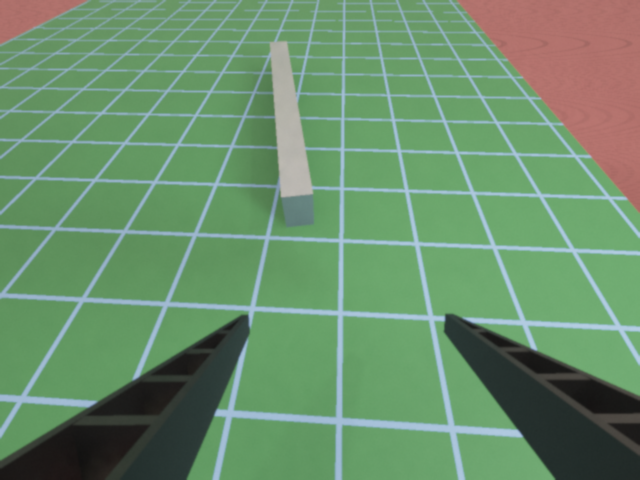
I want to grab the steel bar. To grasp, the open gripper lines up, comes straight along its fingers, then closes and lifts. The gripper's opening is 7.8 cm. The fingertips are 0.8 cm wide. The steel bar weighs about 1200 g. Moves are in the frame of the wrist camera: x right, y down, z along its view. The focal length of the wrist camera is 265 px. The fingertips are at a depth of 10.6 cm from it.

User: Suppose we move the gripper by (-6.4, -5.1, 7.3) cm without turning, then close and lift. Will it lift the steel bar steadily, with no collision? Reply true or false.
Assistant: false
